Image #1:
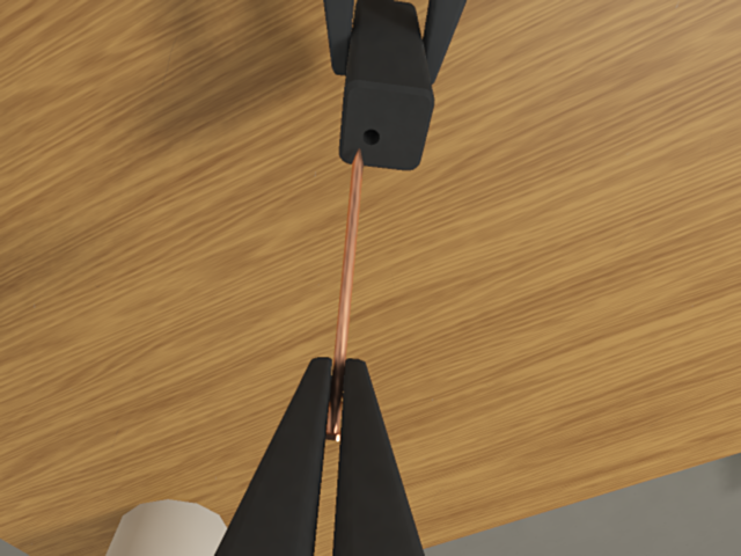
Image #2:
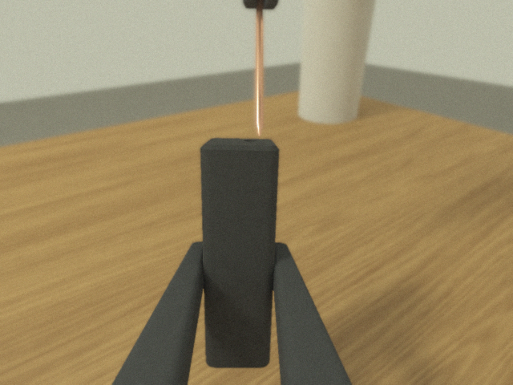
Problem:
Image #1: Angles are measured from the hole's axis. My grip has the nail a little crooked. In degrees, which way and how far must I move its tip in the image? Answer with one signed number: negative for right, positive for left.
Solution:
3°
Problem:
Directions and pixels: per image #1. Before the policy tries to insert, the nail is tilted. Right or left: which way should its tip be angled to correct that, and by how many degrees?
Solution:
Left, 3 degrees
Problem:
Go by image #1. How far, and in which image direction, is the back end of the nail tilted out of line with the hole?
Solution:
3° to the left
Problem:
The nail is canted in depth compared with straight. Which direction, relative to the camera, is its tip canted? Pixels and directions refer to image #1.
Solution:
Toward the camera
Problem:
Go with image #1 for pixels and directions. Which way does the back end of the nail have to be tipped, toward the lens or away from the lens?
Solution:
Toward the lens
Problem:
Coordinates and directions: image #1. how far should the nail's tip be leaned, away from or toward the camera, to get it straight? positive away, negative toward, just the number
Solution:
+35°
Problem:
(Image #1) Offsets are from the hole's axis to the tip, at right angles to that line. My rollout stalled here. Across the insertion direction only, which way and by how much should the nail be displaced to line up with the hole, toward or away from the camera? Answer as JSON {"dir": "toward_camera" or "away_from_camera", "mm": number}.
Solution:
{"dir": "toward_camera", "mm": 2}
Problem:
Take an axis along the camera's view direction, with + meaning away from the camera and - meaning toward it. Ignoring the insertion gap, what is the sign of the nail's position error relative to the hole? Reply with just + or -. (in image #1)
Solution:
+
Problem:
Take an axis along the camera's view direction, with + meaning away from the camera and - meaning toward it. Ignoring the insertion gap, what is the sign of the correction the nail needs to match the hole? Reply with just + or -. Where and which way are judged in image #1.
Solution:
-
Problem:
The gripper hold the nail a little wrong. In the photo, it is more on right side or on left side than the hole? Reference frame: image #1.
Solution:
Left side
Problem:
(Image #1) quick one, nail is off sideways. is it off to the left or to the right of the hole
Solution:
to the left
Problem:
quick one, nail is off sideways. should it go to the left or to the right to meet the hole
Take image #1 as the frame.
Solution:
to the right
